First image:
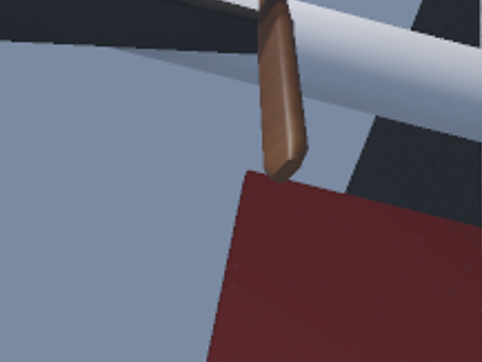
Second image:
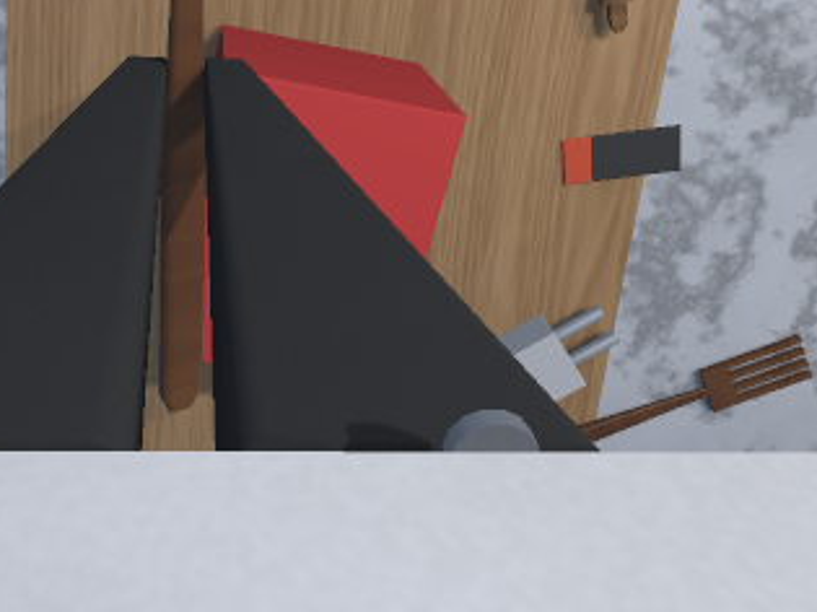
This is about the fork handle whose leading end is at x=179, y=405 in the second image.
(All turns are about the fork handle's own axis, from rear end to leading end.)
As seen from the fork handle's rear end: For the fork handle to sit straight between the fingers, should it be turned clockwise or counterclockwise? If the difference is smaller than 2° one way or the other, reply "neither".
clockwise

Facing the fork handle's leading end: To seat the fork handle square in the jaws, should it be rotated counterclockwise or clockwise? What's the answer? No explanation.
counterclockwise

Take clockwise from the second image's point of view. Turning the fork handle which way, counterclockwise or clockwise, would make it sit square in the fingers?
clockwise
